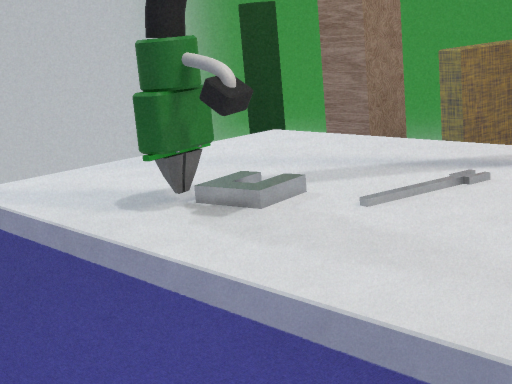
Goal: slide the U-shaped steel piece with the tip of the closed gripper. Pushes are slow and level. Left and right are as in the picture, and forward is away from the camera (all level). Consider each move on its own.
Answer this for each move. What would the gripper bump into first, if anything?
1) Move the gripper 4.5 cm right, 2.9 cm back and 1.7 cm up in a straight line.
The U-shaped steel piece
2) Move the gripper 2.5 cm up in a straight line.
Nothing
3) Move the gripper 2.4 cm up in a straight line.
Nothing
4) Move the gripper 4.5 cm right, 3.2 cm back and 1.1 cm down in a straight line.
The U-shaped steel piece
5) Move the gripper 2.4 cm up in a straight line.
Nothing
